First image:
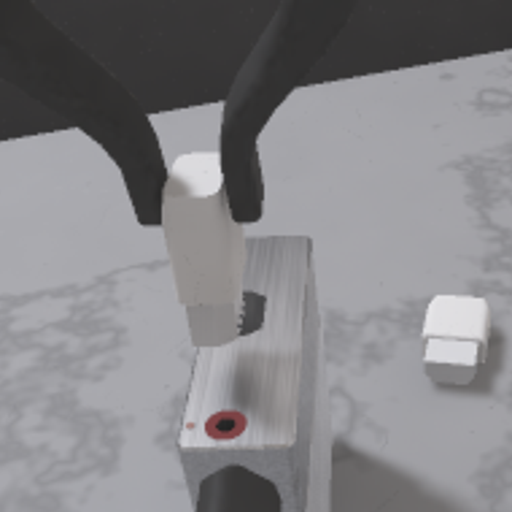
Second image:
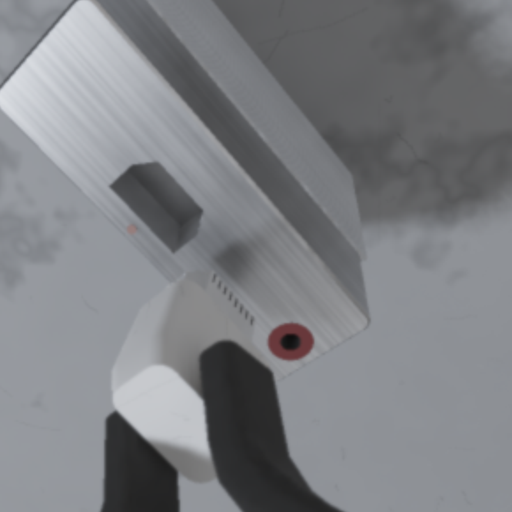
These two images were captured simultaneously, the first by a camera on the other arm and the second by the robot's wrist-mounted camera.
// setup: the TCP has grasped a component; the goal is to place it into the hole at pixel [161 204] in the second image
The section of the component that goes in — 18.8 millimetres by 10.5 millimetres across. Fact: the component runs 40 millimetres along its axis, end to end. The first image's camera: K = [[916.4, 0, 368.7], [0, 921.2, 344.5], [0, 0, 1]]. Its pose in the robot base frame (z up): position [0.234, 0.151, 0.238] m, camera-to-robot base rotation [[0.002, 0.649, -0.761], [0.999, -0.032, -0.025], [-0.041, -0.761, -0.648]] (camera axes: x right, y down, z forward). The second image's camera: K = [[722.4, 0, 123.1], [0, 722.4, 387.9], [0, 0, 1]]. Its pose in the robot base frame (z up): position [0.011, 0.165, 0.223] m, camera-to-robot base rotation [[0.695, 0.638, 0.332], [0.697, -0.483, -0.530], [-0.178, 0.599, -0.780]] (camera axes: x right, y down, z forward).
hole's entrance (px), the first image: (244,313)
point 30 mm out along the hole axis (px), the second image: (136,275)
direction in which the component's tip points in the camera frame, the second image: [0.23, -0.54, 0.81]
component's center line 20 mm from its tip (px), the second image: (198,361)
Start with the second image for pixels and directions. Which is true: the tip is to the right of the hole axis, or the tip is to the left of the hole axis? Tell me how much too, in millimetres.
15.0 mm right
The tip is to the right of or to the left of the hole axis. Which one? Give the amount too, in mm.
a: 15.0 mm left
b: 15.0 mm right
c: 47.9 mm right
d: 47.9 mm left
b
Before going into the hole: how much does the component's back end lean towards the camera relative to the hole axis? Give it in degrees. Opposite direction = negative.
3.0
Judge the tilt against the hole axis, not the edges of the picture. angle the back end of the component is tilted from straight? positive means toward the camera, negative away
+3.0°
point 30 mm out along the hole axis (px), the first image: (228,217)
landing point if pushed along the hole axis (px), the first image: (227,363)
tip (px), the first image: (220,324)
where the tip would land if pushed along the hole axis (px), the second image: (218,278)
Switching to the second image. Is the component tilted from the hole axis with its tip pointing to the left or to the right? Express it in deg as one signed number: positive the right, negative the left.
3.6
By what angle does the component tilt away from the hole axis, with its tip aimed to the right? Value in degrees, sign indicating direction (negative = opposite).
3.6
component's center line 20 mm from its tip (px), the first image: (209,252)
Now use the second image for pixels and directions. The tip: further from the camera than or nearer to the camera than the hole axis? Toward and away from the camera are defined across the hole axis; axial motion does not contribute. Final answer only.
further
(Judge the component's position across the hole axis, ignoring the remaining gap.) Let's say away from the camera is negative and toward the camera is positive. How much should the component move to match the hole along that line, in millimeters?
+13.5 mm
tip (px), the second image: (213,309)
